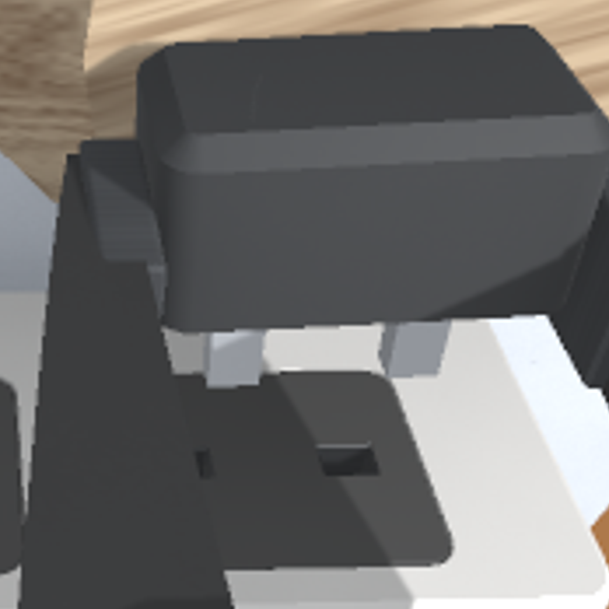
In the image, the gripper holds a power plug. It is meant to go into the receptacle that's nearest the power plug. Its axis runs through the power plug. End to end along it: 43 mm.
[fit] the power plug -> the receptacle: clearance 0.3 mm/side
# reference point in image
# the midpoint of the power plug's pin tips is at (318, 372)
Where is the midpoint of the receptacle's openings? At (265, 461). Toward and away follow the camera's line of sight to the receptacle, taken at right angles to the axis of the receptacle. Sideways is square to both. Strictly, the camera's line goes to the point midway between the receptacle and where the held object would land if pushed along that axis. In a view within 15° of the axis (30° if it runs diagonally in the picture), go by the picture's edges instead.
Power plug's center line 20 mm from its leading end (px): (339, 249)
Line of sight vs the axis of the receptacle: 41°
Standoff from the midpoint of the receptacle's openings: 17.7 mm
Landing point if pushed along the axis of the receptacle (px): (295, 464)

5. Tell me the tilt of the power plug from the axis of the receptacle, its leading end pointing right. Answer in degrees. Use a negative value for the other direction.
3

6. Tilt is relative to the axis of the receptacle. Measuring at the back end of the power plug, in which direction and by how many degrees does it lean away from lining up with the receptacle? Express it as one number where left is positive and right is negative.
+3°

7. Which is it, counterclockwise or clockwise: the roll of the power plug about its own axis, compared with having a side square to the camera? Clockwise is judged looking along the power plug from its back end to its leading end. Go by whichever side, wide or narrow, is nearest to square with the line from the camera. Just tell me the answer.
Counterclockwise

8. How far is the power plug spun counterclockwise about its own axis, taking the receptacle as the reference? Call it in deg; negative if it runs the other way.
0

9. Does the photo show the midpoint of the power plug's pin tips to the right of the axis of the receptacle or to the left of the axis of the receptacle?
Right

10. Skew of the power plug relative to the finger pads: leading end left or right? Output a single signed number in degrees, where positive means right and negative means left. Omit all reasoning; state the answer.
2
